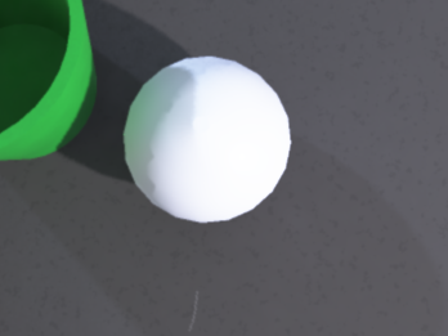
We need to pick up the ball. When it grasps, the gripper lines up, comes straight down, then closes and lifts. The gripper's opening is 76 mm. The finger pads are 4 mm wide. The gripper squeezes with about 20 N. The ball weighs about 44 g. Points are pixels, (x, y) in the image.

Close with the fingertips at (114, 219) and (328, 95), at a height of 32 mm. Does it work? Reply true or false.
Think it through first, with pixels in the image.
Way in: clear.
The fingers overlap it by 19 mm from their tips.
Width at the pads: 48 mm
Once gripped, the pads press on it about 15° from head-on.
Weight: about 44 g
Center of mass: (207, 139), 8 mm horizontally from the middle of where it's gripped
The pads can hold that.
Answer: true
